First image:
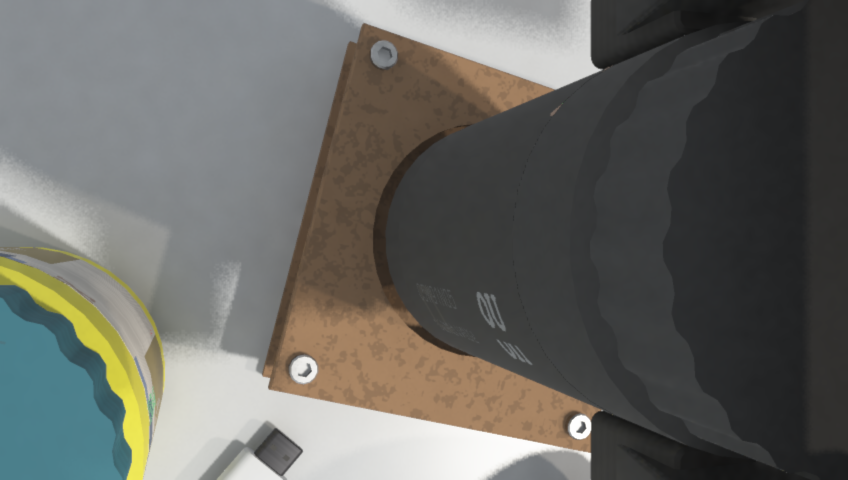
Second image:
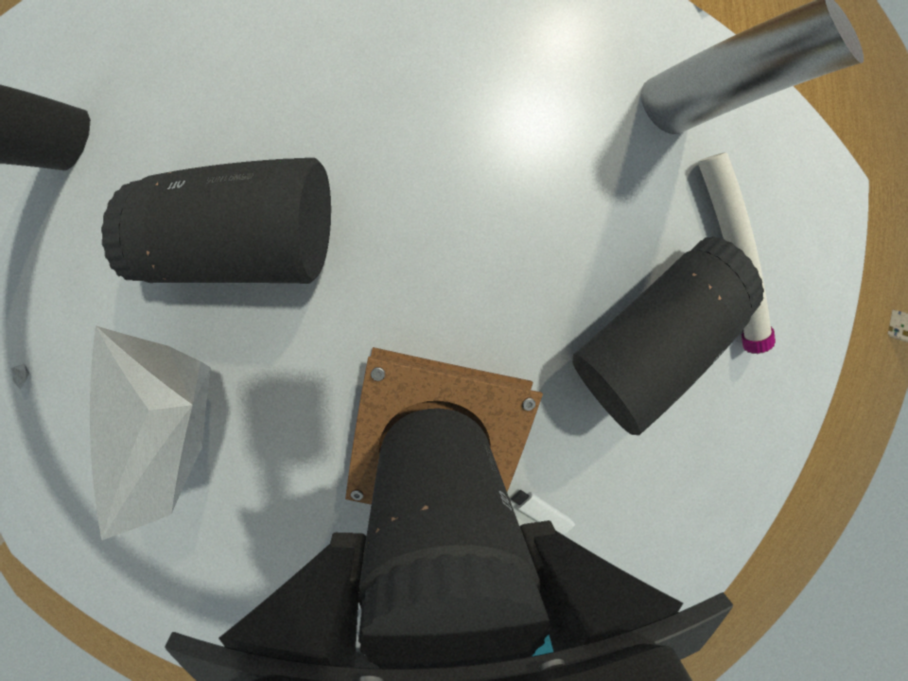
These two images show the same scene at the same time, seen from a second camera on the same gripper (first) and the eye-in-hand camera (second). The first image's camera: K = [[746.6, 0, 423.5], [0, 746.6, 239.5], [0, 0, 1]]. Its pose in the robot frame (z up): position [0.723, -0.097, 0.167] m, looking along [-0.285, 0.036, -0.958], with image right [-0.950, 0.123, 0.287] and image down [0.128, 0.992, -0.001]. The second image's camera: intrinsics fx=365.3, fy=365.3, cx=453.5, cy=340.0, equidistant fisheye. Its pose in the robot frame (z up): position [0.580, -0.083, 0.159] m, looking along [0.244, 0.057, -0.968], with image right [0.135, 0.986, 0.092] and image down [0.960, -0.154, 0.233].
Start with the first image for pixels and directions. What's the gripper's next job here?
It's lined up and straight, so slide it straight in.

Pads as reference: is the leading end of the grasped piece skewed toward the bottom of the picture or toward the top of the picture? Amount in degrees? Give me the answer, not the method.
0°
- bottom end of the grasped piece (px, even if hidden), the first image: [493, 240]
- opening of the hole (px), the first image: [486, 240]
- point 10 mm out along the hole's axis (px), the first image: [505, 240]
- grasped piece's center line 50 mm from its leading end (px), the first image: [622, 240]
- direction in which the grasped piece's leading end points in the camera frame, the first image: [-0.29, 0.00, 0.96]
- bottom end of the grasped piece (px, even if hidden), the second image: [435, 455]
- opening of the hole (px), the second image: [435, 451]
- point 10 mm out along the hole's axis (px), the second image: [436, 463]
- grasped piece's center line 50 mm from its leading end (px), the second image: [442, 533]
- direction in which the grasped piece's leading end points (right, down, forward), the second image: [-0.09, -0.23, 0.97]
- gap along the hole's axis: 3 mm
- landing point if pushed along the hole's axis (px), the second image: [434, 451]
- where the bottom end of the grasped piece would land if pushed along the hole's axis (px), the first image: [487, 240]
